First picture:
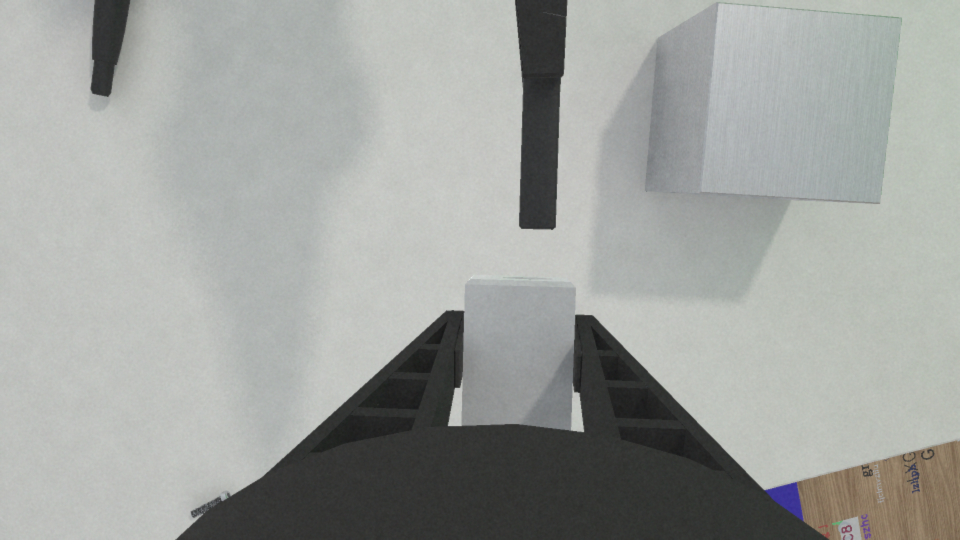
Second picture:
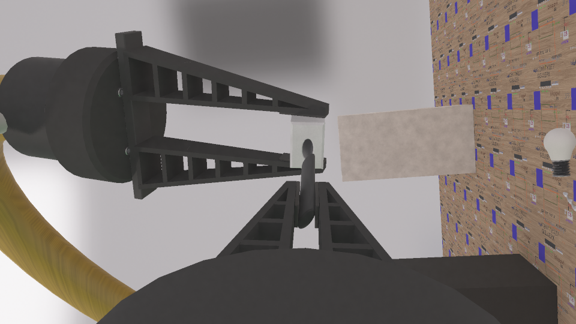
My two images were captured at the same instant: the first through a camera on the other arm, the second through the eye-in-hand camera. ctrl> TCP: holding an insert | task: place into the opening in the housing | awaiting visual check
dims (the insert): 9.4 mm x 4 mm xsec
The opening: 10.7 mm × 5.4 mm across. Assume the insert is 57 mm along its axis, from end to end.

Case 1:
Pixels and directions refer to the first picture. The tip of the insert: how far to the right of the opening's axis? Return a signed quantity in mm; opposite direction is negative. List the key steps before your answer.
Tip at (537, 229), opening at (527, 278)
Gap along the axis ≈ 11.1 mm
Pushed straight in, it lands at (535, 278)
Its miss has a component of 8.4 px to the right
Scale that way ≈ 4.42 px/mm
Offset = 8.4 / 4.42 = 1.9 mm
So: 1.9
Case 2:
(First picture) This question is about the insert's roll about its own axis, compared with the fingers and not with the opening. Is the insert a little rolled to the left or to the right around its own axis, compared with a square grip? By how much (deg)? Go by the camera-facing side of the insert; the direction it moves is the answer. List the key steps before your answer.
Across its tip, its midline runs from (521, 228) to (552, 229)
Square in the fingers, that would run from (519, 228) to (554, 229)
So it's rolled about 32° to the left
So: 32° left
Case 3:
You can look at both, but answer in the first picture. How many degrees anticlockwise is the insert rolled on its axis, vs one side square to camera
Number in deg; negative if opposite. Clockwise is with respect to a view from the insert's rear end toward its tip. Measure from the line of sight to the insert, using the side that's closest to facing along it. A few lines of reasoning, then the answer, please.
Across its tip, its midline runs from (521, 228) to (552, 229)
Square to the camera, that would run from (519, 228) to (554, 229)
So it's rolled about 30° clockwise
So: -30
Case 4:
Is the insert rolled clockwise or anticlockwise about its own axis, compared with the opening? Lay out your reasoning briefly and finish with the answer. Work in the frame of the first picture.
Across its tip, its midline runs from (521, 228) to (552, 229)
Matched to the opening, that would run from (519, 228) to (554, 229)
So it's rolled about 32° clockwise
So: clockwise
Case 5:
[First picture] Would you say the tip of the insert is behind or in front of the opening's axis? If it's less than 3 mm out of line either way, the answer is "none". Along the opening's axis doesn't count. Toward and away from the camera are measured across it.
none
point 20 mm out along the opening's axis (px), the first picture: (529, 189)
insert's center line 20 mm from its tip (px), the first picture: (539, 140)
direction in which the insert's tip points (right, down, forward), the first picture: [-0.03, 1.00, 0.06]
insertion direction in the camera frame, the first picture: [-0.03, 1.00, 0.06]
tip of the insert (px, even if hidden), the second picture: (308, 161)
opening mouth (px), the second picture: (307, 149)
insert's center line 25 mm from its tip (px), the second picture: (307, 182)
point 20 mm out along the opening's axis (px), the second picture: (307, 164)
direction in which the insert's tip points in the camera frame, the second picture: [0.05, -0.36, 0.93]
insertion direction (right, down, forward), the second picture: [0.05, -0.36, 0.93]
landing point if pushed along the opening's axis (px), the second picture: (308, 153)
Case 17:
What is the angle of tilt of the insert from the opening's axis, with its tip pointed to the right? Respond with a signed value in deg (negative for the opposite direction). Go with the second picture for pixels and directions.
0
